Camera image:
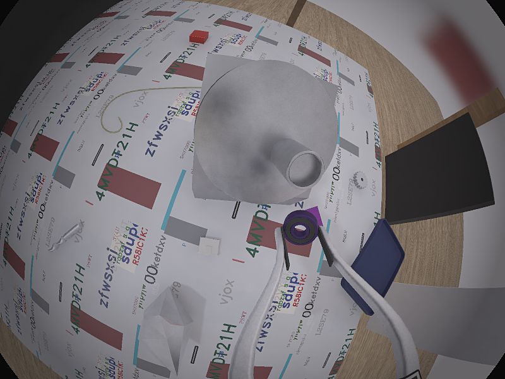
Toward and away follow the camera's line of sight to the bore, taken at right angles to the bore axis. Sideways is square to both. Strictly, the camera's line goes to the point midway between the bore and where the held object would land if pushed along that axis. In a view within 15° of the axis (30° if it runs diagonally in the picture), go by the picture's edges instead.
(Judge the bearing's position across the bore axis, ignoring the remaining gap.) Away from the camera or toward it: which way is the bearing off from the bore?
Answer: away
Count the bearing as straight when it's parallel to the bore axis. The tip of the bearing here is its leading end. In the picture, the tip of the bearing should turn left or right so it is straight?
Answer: left
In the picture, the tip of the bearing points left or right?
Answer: right
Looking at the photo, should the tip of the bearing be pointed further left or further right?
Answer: It should be pointed further left.
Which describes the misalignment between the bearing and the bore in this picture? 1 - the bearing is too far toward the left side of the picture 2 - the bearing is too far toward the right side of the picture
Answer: 1
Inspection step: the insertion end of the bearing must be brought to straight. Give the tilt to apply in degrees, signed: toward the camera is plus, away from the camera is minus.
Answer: 23°
